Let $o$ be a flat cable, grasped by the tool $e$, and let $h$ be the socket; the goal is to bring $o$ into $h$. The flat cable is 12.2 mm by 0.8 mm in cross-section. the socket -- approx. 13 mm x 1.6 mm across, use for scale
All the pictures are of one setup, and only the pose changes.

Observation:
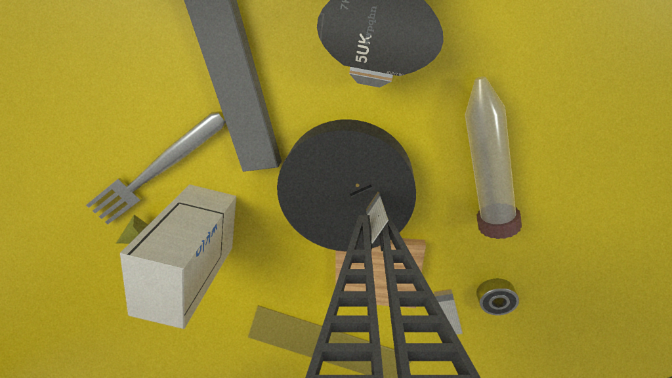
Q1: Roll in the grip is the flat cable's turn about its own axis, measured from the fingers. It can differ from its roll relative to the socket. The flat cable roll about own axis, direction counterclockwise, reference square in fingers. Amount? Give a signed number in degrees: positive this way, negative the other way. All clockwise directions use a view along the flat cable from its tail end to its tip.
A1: -31.2
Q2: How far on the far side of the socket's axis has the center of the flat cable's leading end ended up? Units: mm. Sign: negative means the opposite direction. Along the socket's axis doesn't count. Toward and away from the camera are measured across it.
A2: 4.4
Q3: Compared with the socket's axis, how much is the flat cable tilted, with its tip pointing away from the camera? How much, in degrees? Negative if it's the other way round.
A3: 14.9
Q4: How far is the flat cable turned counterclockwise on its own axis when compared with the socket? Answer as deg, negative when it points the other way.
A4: 29.1
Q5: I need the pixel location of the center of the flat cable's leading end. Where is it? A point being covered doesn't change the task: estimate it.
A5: [372, 200]

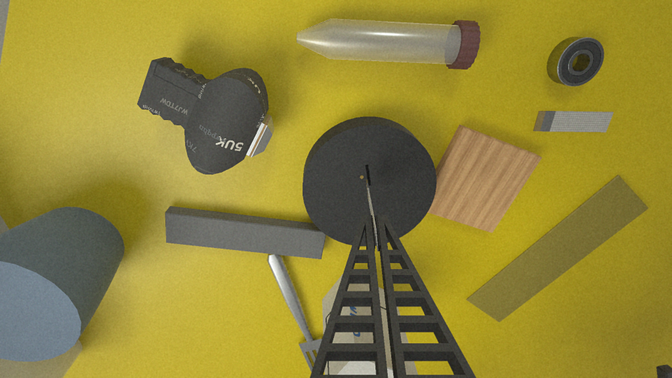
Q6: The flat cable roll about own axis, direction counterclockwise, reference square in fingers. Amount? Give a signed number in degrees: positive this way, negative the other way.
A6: 7.8
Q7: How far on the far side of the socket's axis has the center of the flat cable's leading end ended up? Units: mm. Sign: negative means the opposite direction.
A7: 2.9
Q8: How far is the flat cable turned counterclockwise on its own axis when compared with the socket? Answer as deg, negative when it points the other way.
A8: -2.2
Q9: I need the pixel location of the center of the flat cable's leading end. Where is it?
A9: [367, 189]

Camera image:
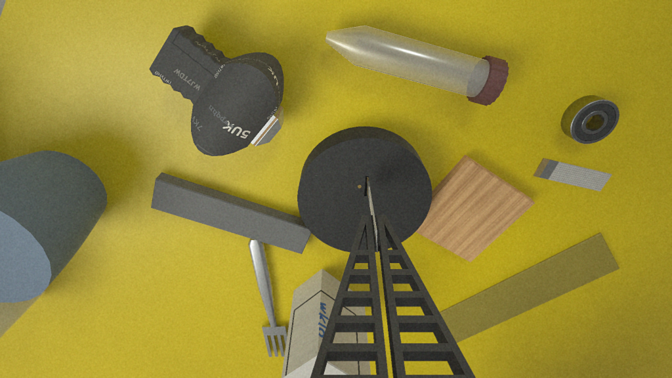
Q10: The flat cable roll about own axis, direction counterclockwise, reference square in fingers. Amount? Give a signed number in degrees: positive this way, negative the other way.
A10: 5.6
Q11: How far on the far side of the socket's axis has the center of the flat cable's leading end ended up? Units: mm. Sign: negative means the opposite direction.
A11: -3.8
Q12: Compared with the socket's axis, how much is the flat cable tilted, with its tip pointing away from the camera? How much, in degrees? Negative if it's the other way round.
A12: -0.2
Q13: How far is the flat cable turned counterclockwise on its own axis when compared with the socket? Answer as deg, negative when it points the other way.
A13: 7.3
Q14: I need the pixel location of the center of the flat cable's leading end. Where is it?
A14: [368, 187]

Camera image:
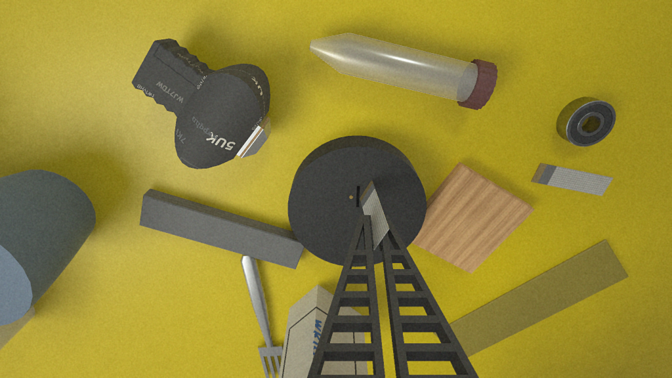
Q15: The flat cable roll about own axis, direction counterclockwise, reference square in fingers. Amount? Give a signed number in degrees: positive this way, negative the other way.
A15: -28.4
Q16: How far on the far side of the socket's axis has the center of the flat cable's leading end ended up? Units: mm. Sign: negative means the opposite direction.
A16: -3.9
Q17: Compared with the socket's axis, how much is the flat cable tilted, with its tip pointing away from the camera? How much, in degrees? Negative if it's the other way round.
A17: -0.7
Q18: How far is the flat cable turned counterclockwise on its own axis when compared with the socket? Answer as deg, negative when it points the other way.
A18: -28.4
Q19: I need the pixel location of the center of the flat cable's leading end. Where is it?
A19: [366, 189]

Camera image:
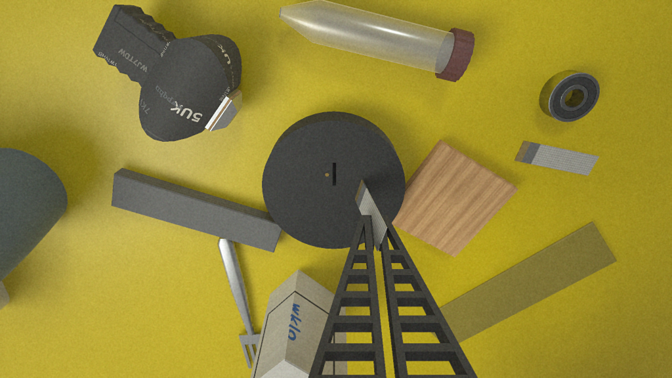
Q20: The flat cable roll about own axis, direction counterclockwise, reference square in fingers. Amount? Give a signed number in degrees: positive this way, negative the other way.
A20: -15.8
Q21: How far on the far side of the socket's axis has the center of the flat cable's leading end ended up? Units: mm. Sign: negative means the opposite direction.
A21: 9.6
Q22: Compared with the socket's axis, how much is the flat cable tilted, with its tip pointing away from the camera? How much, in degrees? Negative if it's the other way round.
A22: -1.1
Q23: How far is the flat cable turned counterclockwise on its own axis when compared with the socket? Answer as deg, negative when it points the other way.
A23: -15.8
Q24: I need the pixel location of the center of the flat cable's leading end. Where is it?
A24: [358, 189]

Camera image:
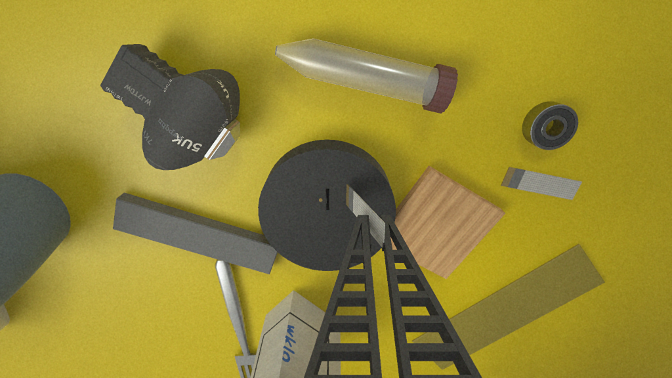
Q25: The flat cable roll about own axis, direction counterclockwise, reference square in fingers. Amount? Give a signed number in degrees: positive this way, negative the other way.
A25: 0.3
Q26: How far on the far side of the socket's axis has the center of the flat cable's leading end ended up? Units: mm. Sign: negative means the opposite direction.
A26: -4.6
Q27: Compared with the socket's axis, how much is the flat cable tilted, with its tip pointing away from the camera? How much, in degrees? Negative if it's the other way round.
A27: 1.4
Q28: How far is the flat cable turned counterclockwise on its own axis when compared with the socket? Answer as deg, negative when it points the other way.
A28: 0.0
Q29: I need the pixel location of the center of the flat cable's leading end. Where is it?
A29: [347, 194]

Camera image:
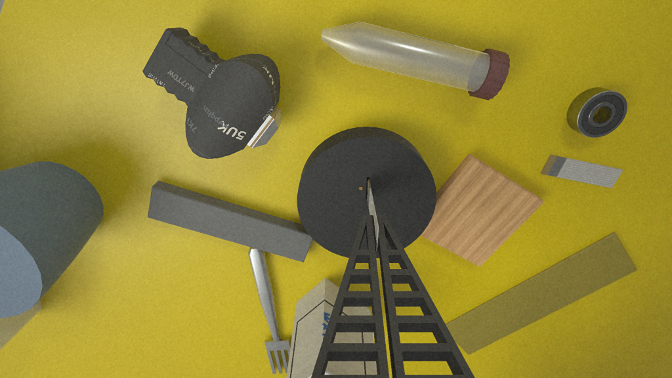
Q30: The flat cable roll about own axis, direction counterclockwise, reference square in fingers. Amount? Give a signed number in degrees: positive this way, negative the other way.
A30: 0.0
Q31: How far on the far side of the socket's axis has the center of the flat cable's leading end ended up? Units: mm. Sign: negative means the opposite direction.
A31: 0.0
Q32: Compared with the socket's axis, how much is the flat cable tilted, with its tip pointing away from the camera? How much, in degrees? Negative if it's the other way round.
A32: 0.0
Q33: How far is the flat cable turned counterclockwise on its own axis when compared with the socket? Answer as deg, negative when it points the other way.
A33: 0.0
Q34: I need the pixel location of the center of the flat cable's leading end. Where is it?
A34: [368, 189]

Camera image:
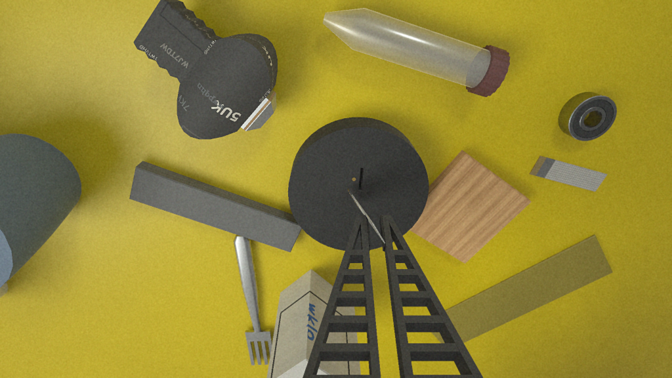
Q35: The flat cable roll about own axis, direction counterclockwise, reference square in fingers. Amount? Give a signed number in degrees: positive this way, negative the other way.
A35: 30.5
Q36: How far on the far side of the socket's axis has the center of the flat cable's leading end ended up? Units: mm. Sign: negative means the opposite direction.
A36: 8.6
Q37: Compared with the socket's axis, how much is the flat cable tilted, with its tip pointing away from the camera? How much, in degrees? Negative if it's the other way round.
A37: 7.6
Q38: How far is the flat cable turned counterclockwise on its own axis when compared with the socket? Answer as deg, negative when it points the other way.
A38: 33.4
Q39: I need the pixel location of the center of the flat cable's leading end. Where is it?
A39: [353, 197]
